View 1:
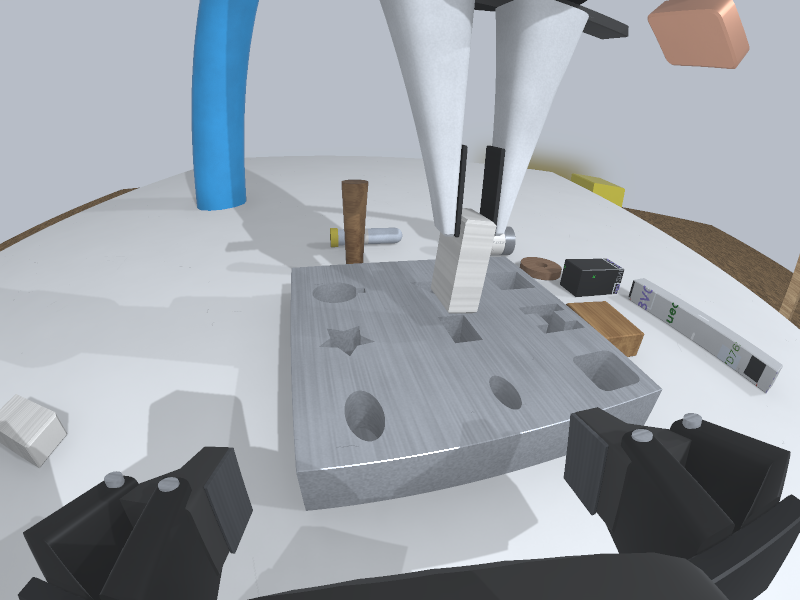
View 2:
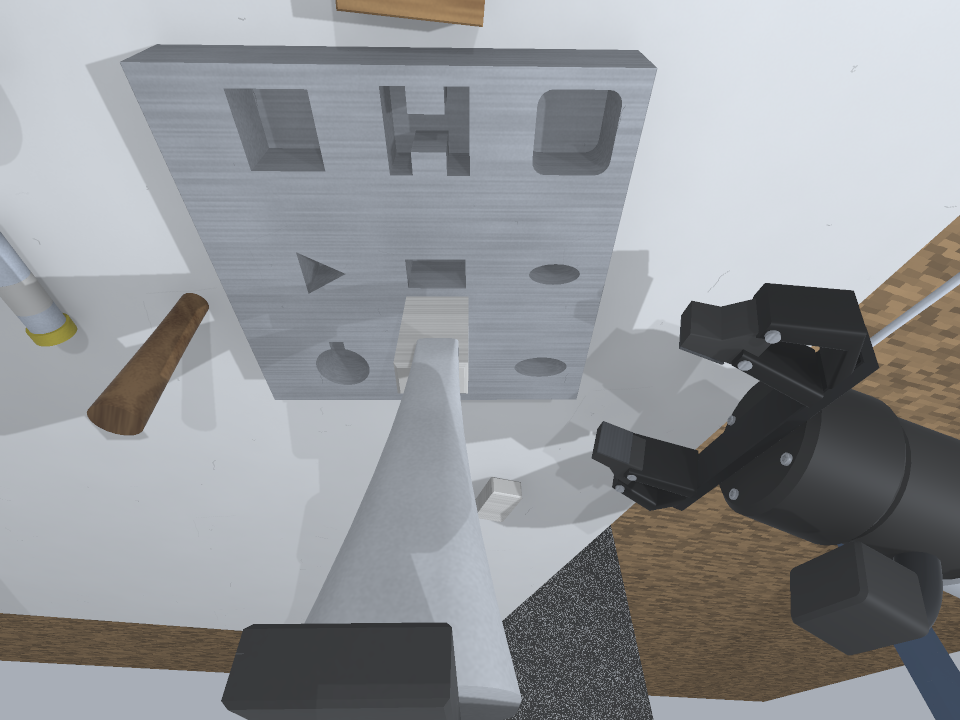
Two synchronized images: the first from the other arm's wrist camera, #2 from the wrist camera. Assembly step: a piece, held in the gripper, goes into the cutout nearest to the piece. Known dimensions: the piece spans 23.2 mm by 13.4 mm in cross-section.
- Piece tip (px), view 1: [452, 302]
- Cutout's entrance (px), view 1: [459, 328]
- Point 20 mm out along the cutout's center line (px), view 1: [464, 289]
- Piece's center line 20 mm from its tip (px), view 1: [460, 260]
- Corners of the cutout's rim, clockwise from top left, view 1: [437, 317], [463, 314], [483, 339], [455, 343]
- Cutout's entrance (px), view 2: [436, 274]
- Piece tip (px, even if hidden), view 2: [438, 309]
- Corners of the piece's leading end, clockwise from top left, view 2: [410, 297], [465, 297], [465, 321], [412, 321]
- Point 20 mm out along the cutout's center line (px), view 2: [433, 305]
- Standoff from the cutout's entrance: 15 mm
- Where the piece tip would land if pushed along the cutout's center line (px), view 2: [440, 286]
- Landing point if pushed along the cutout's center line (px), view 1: [448, 330]
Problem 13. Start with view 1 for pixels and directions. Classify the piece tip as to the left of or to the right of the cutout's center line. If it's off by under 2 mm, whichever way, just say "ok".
Left
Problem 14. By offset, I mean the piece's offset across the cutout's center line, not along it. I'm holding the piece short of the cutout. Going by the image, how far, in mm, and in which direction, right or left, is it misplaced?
5 mm, left
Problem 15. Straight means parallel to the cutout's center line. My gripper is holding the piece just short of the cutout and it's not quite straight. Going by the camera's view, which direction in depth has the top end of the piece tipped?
Away from the camera
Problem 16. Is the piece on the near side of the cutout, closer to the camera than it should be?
Yes
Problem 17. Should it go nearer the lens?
No
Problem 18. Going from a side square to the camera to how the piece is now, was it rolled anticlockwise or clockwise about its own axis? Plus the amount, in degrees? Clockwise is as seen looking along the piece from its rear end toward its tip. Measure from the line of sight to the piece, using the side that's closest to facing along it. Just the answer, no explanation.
26.5 degrees anticlockwise
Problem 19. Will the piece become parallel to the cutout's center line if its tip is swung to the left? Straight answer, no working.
No
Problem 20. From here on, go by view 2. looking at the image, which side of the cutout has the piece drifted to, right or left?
right
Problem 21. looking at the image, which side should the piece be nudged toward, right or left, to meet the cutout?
left
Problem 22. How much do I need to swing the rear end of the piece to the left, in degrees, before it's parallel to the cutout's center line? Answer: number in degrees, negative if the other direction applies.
-0.5
